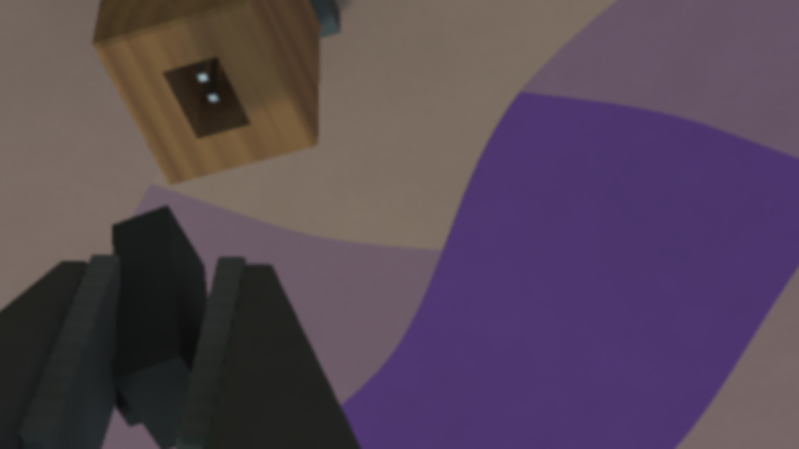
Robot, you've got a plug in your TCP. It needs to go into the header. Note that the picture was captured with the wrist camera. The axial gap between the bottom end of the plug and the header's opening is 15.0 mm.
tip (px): (158, 242)
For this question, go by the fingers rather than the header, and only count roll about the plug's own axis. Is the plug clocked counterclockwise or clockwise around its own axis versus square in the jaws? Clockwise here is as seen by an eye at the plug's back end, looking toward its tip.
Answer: counterclockwise
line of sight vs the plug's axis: 45.7 degrees
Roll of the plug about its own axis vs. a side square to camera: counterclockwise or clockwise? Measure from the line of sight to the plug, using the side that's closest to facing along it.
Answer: counterclockwise
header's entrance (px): (207, 98)
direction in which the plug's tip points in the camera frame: [-0.14, -0.59, 0.80]
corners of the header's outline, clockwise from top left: (161, 72), (217, 56), (251, 124), (197, 139)
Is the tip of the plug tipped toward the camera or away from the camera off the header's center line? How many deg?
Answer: toward, 0.8 degrees
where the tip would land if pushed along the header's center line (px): (172, 125)
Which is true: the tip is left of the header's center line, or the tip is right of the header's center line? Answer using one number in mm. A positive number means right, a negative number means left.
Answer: -2.8
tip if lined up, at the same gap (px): (195, 215)
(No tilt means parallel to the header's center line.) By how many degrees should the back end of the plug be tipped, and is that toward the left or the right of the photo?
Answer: 8.1°, toward the left.
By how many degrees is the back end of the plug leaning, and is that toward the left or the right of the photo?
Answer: 8.1°, toward the right.
